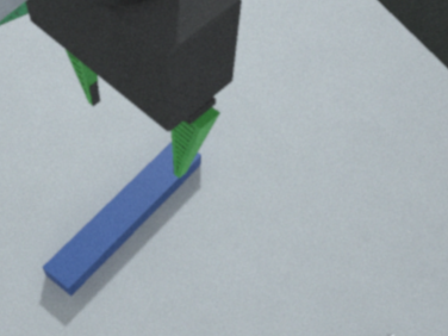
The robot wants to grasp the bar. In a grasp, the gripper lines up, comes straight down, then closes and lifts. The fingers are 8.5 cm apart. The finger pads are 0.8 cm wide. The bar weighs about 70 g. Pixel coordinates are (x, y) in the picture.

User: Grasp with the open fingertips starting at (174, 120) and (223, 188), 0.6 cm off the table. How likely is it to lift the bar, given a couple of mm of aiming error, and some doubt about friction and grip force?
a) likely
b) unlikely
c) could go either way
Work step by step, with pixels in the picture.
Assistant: Way in: clear.
The fingers overlap it by 1.0 cm from their tips.
They only catch its edge, so the first finger pushes it aside.
Answer: b
